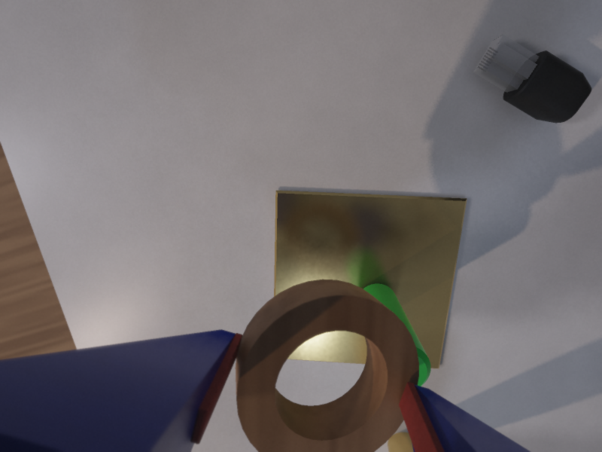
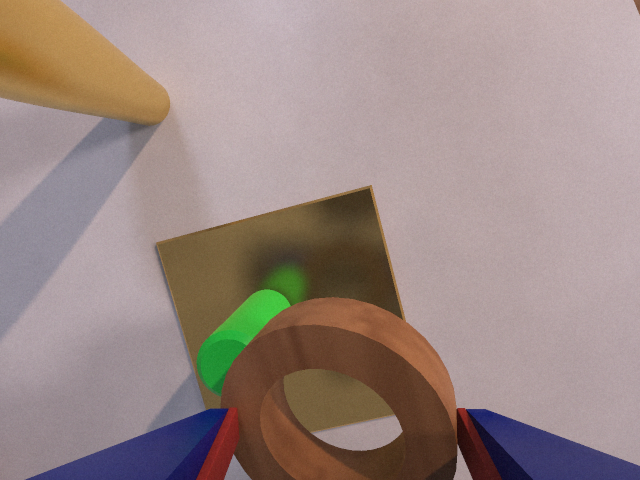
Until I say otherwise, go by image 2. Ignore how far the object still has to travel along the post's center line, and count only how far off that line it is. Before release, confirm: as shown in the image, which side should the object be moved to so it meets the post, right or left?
Left
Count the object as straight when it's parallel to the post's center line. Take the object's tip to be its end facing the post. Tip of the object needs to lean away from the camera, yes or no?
Yes
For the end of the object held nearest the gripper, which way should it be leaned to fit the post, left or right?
right
